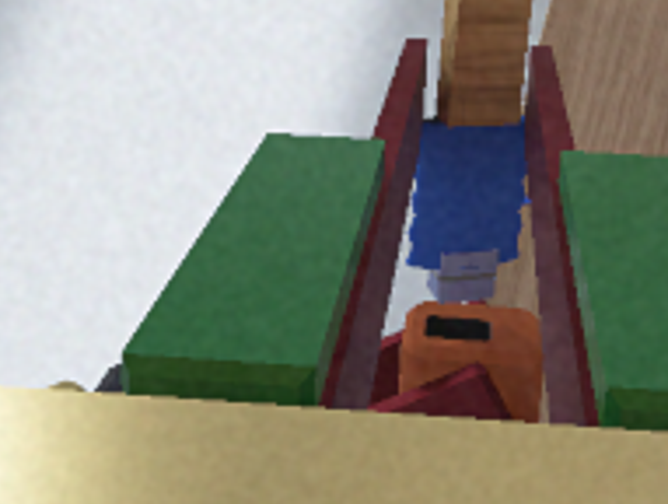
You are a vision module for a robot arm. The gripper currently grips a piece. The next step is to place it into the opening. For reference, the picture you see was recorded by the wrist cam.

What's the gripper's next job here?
Twist the piece 22° clockwise, as seen from its tail end. Move the piece 0.0034 m toward the camera. Then guide it straight in.
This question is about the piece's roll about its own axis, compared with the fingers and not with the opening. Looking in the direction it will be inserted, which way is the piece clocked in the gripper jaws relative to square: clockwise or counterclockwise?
Counterclockwise
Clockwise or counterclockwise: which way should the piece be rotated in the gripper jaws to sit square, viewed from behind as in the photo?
Clockwise
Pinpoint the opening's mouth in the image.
(457, 328)
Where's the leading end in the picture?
(460, 292)
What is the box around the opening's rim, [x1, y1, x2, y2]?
[424, 315, 489, 342]
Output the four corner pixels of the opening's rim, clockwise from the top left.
(427, 315), (489, 320), (489, 342), (424, 336)
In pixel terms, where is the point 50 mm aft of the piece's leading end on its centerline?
(485, 31)
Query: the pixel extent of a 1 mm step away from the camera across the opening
3.0
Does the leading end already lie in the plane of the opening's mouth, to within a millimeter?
no
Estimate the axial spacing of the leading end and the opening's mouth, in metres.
0.0053 m
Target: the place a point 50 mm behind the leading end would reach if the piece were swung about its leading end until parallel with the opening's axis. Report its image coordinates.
(479, 31)
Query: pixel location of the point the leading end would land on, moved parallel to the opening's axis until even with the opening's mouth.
(458, 318)
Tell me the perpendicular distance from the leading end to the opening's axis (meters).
0.0034 m
